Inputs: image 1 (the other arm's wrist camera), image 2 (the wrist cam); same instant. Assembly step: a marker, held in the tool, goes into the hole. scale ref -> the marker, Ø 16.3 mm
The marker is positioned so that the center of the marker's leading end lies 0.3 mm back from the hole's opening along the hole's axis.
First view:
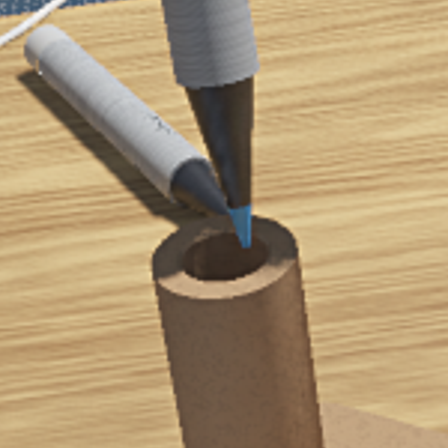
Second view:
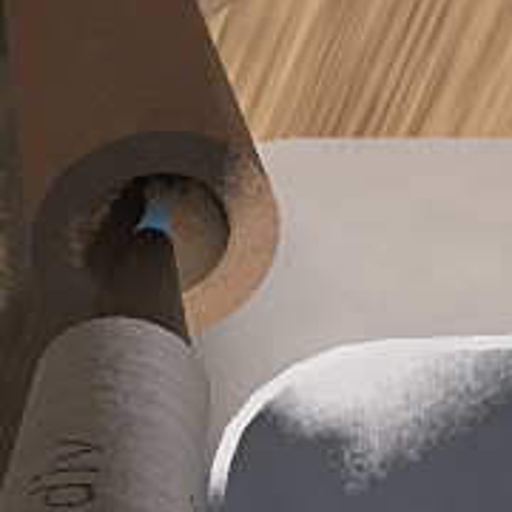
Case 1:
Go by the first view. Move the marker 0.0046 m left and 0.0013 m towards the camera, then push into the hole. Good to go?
Not yet. Swing the marker's tail end 13 deg towards the camera, pivoting on its leading end. Then make that move, and slide it straight in.
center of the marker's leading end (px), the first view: (246, 246)
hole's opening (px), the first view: (224, 254)
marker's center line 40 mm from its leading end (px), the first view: (213, 48)
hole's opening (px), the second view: (156, 241)
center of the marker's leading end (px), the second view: (157, 207)
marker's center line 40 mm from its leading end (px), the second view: (115, 424)
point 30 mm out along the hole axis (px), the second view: (196, 408)
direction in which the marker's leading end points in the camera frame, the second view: [0.18, -0.40, 0.90]
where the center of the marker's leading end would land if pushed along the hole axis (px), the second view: (157, 205)
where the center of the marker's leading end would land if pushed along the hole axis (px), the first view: (246, 247)
